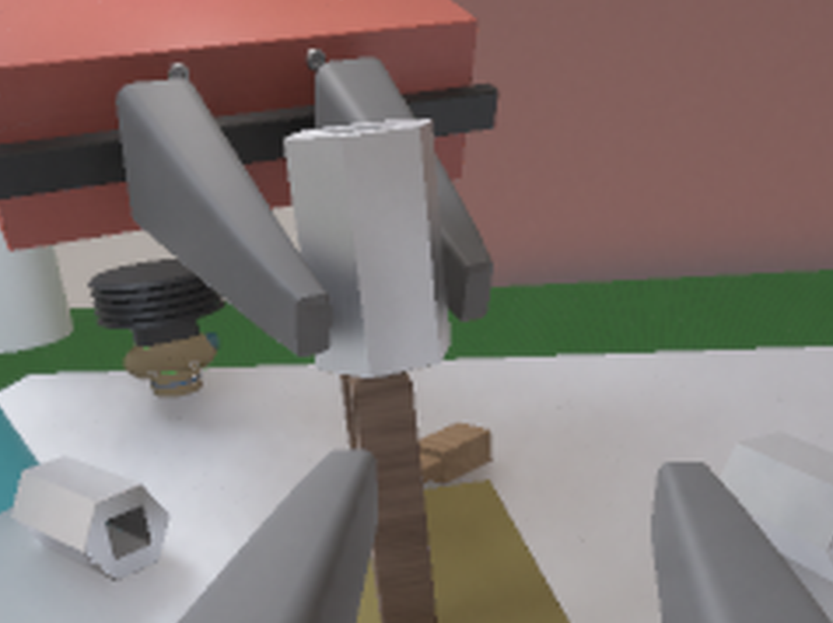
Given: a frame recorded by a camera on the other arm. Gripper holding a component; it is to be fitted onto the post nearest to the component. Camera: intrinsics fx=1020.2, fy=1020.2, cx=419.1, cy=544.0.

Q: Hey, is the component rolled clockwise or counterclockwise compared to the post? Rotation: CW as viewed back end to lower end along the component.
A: Counterclockwise

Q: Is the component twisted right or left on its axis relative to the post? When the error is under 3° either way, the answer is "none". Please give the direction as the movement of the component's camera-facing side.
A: Right

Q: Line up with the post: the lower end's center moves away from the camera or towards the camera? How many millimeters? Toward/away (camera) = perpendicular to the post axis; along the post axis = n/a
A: Hard to tell from this view: somewhere between 9.0 mm towards and 2.0 mm away. A closer look or another angle would help.
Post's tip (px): [378, 370]
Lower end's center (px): [385, 357]
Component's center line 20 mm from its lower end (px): [374, 261]
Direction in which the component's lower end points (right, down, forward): [0.09, 0.89, 0.44]
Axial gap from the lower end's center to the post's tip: 2.6 mm
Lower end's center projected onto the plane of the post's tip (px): [386, 369]
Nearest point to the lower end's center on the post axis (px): [377, 358]
